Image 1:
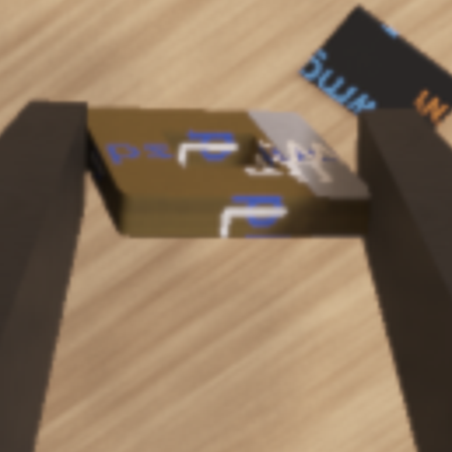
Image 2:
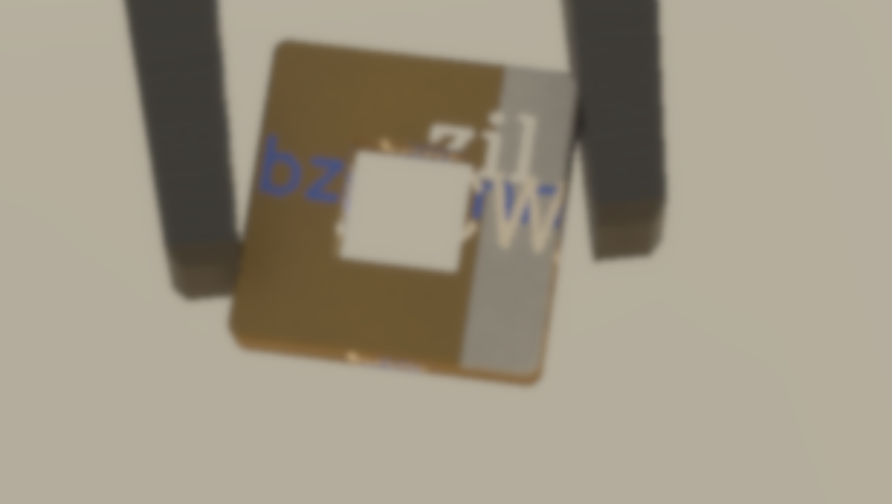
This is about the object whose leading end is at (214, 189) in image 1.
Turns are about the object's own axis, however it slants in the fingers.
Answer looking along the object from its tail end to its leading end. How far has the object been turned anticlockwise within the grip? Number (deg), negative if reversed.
14

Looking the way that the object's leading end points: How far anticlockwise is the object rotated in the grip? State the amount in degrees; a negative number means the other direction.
14

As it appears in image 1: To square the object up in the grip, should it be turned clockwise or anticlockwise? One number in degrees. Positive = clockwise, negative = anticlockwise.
14

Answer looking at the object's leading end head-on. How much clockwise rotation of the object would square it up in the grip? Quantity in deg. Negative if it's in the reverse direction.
-14
